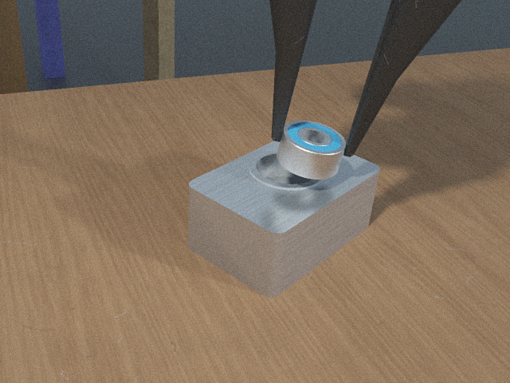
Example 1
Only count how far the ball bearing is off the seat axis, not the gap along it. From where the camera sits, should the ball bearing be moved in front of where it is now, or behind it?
behind

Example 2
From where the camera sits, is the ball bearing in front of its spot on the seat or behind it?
in front

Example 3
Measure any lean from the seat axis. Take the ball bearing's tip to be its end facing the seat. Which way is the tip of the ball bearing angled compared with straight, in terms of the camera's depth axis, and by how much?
Away from the camera, 2°

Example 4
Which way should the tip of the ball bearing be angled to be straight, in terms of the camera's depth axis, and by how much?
Toward the camera, 2°

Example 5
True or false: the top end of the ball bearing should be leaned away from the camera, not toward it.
True

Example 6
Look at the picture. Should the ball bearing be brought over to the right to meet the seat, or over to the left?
left

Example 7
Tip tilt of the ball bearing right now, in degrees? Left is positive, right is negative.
+7°

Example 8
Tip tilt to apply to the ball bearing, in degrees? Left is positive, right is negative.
-7°
